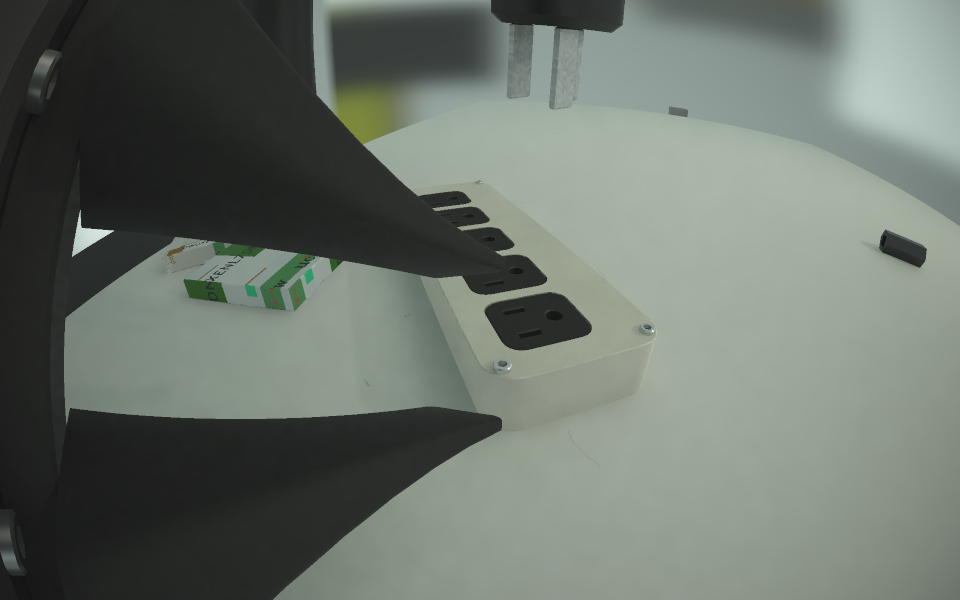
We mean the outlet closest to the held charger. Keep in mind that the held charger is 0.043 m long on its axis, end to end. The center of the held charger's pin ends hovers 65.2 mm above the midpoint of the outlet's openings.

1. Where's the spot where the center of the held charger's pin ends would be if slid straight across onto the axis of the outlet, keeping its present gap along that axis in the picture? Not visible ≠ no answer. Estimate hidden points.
(547, 98)
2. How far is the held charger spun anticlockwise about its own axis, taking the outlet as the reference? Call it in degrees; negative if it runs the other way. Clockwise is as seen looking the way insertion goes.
24
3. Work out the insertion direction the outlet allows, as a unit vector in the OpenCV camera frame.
[0.02, 0.85, 0.53]
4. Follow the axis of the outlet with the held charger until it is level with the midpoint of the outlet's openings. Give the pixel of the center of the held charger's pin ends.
(540, 329)
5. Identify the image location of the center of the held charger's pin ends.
(552, 100)
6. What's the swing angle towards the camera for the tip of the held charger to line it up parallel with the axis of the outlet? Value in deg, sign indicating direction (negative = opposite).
7
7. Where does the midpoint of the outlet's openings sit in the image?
(537, 318)
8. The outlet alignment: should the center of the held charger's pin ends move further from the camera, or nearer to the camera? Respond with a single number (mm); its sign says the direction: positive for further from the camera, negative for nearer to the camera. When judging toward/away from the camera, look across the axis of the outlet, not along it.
6
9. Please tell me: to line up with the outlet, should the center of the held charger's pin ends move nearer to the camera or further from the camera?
Further
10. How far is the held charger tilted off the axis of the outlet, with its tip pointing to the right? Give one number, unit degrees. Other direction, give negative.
-3
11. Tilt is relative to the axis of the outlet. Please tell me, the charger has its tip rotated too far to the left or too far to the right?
Too far to the left.
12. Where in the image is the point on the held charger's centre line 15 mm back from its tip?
(557, 39)
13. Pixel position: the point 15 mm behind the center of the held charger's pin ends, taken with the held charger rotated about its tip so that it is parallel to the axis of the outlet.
(553, 39)
